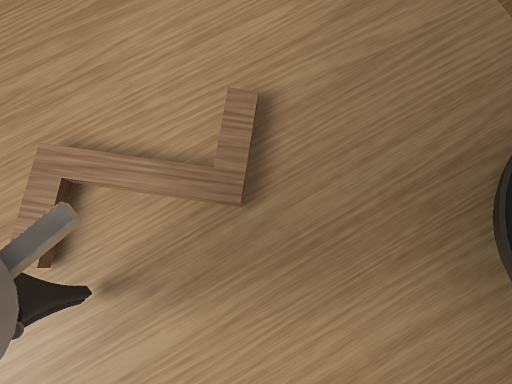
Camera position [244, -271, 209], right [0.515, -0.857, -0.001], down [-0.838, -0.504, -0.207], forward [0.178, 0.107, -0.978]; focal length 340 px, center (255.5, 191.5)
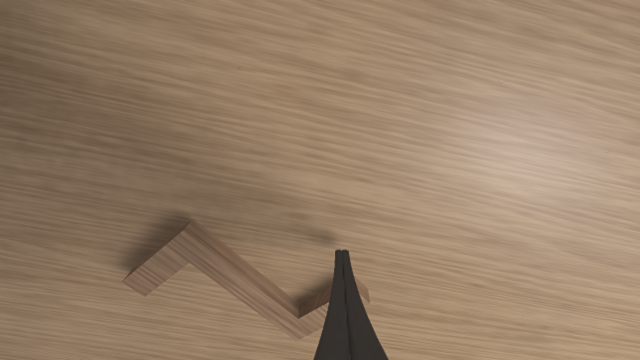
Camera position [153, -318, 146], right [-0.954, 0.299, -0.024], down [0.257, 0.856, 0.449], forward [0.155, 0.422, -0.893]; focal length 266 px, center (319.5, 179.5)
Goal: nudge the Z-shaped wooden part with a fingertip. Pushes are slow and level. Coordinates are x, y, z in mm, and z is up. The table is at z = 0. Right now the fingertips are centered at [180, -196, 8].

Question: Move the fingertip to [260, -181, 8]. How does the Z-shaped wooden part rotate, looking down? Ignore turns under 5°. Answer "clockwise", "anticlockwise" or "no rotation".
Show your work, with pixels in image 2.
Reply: The push goes from [341, 252] to [242, 291].
In image 2, it goes mostly left.
The center of mass is at [249, 285].
The push's line passes through the center of mass.
Pushing left, through the center of mass, slides it with almost no turn.
Answer: no rotation

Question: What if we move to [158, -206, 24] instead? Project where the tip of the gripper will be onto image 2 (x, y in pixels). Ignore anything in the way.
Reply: [373, 250]

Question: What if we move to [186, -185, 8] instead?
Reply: [336, 266]

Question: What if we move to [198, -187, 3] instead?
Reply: [319, 263]

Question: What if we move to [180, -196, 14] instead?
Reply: [342, 259]

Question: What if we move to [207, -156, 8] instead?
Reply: [321, 300]
